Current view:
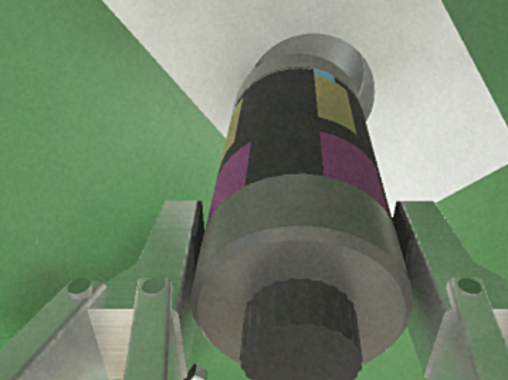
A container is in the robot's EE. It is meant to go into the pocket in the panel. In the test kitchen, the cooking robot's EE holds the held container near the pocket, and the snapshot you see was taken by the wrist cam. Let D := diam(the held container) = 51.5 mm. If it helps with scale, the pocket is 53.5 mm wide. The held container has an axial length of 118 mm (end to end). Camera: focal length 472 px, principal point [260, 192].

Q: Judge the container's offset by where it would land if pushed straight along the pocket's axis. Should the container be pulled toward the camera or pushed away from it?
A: pulled
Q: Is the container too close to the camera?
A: No.
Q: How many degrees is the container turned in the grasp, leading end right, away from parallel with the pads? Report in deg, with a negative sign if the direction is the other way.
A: 3.2
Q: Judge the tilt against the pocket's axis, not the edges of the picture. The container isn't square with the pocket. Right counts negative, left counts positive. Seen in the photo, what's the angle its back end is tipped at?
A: 3.2°
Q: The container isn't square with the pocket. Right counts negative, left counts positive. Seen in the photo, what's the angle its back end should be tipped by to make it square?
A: -3.2°
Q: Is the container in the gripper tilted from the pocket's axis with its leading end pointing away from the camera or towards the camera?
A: towards
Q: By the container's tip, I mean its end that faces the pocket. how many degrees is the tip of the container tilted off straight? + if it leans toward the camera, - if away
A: +1.5°
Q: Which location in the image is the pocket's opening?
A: [309, 99]
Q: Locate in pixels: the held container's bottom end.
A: [296, 113]
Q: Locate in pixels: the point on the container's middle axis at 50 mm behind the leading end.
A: [297, 181]
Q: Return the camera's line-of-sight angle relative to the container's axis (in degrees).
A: 26.1 degrees
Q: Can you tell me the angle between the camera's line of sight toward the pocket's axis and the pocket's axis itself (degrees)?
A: 22.9 degrees
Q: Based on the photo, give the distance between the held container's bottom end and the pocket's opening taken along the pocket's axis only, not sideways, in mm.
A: 4.1 mm
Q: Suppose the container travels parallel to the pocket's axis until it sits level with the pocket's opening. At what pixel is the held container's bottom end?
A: [296, 109]
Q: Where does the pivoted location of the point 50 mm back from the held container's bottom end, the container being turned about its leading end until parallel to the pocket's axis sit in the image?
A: [305, 176]
